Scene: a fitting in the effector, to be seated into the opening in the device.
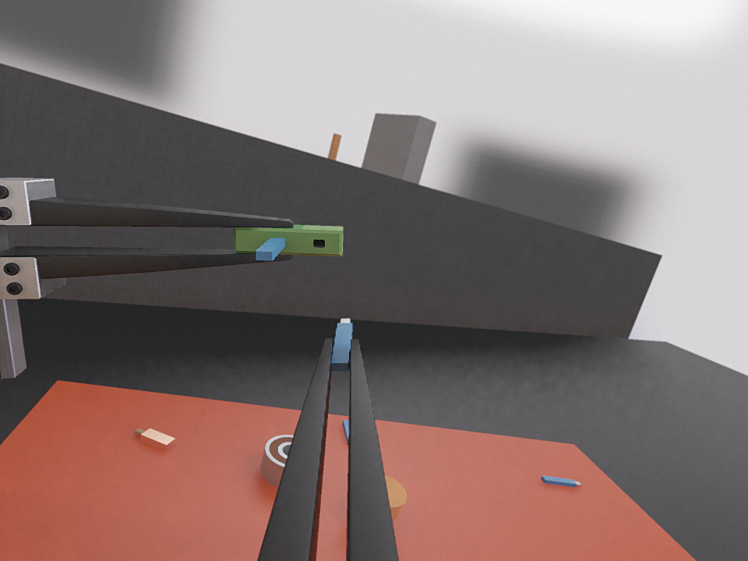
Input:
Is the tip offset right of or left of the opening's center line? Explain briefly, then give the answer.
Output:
Tip at [345, 320], opening at [319, 243]
Gap along the axis ≈ 10.9 mm
Pushed straight in, it lands at [346, 313]
Its miss has a component of 25.6 px right
Scale that way ≈ 2.19 px/mm
Offset = 25.6 / 2.19 = 11.7 mm
Answer: Right
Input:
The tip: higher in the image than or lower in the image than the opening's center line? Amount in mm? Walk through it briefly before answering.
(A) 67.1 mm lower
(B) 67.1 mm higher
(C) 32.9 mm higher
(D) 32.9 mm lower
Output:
Tip at [345, 320], opening at [319, 243]
Gap along the axis ≈ 10.9 mm
Pushed straight in, it lands at [346, 313]
Its miss has a component of 69.8 px down in the image
Scale that way ≈ 2.12 px/mm
Offset = 69.8 / 2.12 = 32.9 mm
Answer: D
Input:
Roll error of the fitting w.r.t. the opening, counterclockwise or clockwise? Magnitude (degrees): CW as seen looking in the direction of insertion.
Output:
Counterclockwise, 4°
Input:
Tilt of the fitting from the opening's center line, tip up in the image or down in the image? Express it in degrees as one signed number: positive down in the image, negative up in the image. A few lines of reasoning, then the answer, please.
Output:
Tip at [345, 320]
30 mm back along its center line: [341, 354]
If it were straight, that would be at [344, 345]
The difference has a component of 8.5 px down in the image
At about 2.44 px/mm, that's 8.5 / 2.44 = 3.5 mm
Its rear end leans asin(3.5 / 30) = 7° that way, so its tip points up in the image
Answer: -7
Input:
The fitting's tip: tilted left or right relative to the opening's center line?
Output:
Right
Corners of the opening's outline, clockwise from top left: [313, 239], [324, 240], [324, 247], [313, 247]
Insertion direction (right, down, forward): [-0.04, -0.24, 0.97]
